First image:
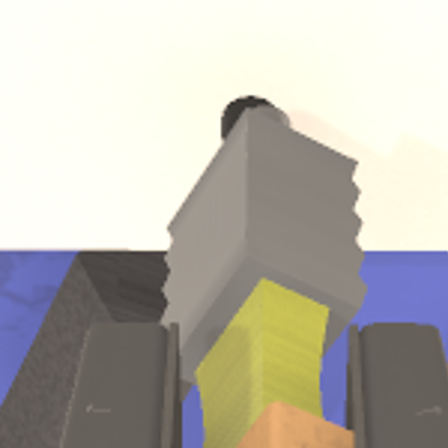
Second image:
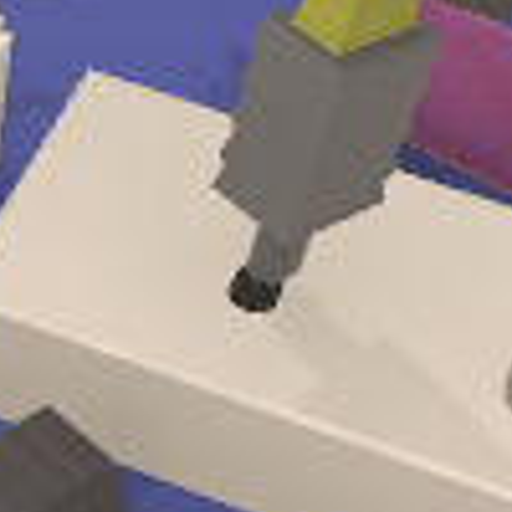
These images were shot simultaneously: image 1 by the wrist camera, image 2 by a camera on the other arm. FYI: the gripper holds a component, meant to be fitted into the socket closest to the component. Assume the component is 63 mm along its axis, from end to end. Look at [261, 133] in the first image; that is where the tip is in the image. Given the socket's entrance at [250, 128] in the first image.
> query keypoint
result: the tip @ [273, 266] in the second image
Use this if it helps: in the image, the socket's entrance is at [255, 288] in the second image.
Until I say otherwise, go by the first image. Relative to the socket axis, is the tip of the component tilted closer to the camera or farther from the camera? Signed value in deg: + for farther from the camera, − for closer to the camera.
+5
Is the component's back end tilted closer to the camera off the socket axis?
yes
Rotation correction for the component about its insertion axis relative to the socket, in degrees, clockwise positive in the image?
-30
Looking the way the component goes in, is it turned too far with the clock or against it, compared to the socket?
With it
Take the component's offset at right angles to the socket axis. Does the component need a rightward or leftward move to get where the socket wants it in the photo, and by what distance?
Leftward, 1.1 mm
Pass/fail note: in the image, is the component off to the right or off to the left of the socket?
Off to the right
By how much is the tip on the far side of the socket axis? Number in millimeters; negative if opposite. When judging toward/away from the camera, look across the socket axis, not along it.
-1.5
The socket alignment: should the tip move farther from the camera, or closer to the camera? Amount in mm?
farther, 1.5 mm
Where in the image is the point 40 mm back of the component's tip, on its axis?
[261, 392]
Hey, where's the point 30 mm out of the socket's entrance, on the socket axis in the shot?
[248, 331]
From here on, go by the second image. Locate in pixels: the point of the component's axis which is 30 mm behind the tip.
[346, 48]
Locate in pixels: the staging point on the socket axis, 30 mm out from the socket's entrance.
[318, 87]
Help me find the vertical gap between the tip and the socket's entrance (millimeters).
2.8 mm
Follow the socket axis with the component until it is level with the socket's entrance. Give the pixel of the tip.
[268, 283]
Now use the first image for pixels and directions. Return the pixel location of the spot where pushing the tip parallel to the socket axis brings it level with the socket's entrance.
[261, 117]
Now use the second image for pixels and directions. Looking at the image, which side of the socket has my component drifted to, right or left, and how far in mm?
Right, 1.2 mm
